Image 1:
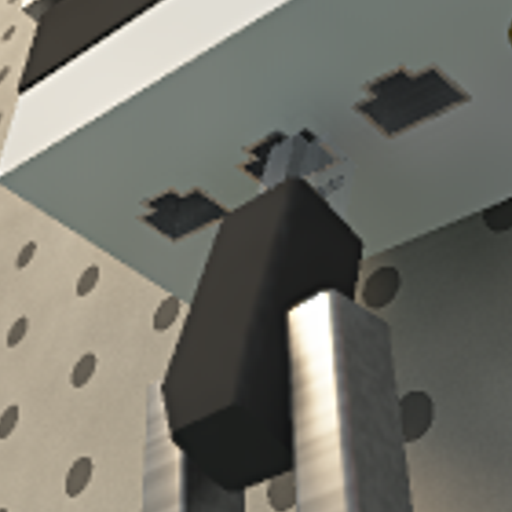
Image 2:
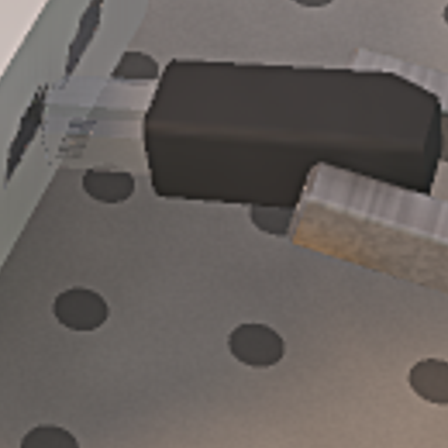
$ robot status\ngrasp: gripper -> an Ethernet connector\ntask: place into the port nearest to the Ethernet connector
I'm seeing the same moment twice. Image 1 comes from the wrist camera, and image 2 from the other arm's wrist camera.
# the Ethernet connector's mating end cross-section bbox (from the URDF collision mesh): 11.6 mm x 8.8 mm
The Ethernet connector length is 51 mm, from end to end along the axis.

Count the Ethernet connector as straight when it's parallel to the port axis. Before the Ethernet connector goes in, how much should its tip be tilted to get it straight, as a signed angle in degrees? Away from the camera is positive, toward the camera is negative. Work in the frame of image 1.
-15°
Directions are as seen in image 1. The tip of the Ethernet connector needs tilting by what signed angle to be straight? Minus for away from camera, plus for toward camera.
+15°
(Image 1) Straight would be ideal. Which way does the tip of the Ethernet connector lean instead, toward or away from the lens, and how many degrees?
Away from the lens, 15°
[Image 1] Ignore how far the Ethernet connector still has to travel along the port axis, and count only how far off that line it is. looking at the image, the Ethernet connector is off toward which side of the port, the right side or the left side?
the right side
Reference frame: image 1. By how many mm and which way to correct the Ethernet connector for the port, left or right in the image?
3 mm left
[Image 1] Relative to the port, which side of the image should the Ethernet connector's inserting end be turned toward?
Left
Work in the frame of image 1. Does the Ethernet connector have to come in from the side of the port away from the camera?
No
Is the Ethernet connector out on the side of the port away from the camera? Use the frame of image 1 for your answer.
No
